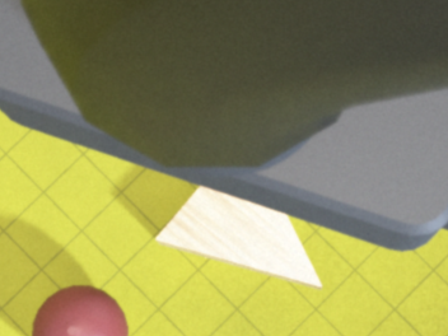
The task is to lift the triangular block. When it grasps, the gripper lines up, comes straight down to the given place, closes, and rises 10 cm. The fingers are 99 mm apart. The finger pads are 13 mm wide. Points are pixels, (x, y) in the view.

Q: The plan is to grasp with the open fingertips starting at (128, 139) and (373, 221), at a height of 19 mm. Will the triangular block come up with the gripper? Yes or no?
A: No
